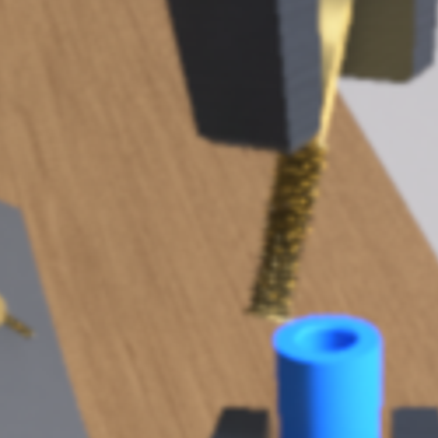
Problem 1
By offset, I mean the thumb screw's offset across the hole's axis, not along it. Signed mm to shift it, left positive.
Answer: -5.5 mm

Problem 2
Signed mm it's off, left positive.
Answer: 5.5 mm

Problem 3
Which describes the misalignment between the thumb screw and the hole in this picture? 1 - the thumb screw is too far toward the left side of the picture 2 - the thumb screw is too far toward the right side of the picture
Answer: 1

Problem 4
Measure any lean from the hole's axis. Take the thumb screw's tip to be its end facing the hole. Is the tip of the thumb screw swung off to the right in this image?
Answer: No.

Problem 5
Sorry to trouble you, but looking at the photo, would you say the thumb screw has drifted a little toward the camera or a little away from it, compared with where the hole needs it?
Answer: toward

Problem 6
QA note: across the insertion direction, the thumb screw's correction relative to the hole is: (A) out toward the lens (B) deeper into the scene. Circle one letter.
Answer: B

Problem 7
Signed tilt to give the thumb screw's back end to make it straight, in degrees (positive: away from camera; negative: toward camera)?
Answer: -22°

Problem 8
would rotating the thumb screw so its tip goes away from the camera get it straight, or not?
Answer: yes

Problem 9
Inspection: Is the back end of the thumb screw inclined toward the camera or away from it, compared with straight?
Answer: The back end is inclined 22° away from the camera.
